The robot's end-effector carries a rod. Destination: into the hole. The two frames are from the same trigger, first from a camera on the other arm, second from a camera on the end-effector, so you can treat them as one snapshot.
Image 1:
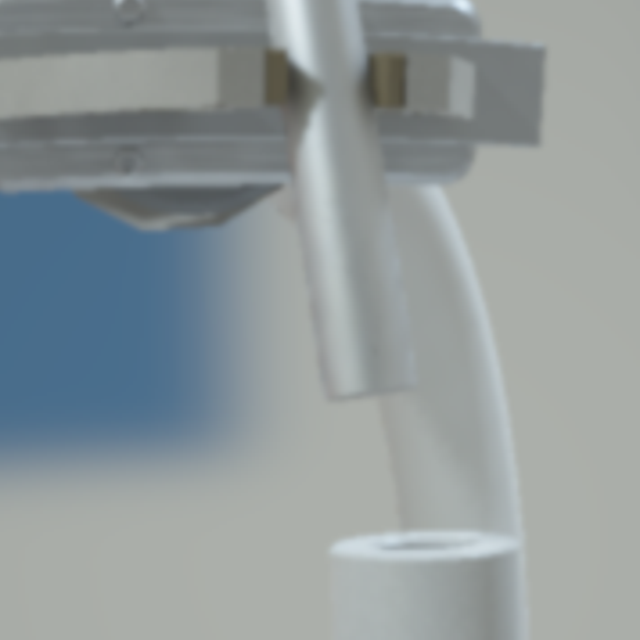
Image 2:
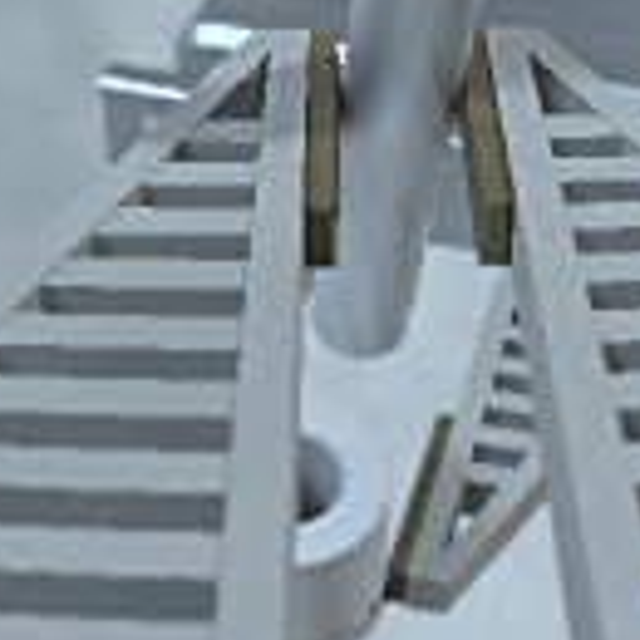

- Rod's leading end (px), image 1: (370, 393)
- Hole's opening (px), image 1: (424, 543)
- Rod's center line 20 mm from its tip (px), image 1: (340, 196)
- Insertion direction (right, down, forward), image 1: [0.04, 0.99, 0.12]
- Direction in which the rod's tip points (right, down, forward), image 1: [0.15, 0.99, 0.07]
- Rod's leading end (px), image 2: (360, 317)
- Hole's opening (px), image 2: (287, 476)
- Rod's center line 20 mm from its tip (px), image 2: (382, 192)
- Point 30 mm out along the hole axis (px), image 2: (272, 295)
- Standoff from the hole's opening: 16 mm
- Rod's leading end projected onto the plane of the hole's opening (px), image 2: (360, 409)
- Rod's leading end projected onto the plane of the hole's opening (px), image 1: (376, 557)

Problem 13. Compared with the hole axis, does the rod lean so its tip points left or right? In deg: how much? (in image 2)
5° left

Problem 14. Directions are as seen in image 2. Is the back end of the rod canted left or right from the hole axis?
Right

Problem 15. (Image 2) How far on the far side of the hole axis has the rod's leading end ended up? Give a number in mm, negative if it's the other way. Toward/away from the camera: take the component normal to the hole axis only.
8

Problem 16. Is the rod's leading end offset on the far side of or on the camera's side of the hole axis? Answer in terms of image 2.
Far side

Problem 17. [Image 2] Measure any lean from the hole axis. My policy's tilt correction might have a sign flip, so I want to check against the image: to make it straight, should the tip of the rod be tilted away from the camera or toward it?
The tip should be tilted toward the camera.

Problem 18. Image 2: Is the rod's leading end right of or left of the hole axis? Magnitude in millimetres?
8 mm right

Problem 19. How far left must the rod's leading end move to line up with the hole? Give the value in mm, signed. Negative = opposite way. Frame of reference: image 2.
8

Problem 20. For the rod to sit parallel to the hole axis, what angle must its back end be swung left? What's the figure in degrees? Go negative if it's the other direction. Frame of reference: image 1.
-7

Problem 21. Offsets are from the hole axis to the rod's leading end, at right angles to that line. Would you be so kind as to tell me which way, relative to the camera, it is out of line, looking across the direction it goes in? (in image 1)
Toward the camera

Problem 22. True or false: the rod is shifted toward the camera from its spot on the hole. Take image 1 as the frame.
True
